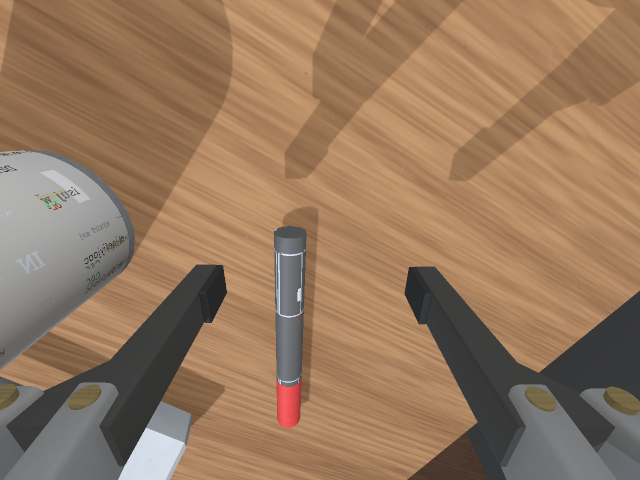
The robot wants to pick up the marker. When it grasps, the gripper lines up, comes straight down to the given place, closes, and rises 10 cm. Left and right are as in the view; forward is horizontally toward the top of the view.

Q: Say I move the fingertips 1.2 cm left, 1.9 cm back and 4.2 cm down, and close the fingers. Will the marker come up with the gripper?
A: Yes
